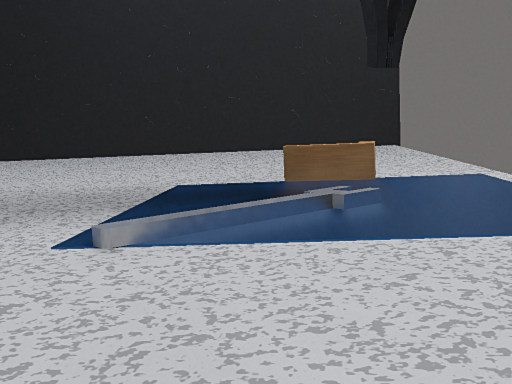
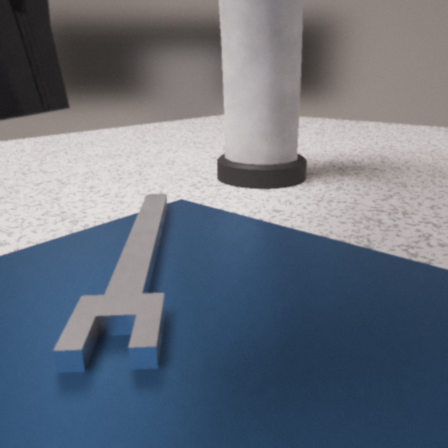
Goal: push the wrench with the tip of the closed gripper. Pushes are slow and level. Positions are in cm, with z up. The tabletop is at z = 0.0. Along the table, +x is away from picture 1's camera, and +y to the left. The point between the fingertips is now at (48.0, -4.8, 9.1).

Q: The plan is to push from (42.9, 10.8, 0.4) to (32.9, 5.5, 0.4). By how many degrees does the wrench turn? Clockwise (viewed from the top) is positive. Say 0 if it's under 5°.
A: -34
